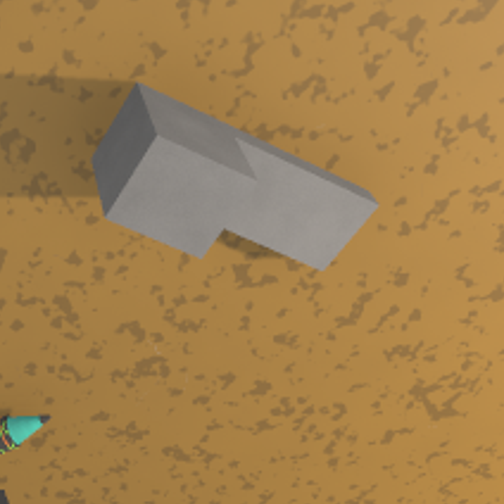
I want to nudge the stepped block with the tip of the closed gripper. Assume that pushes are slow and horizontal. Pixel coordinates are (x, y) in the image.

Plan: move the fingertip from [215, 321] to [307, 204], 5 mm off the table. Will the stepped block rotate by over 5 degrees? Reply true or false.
true
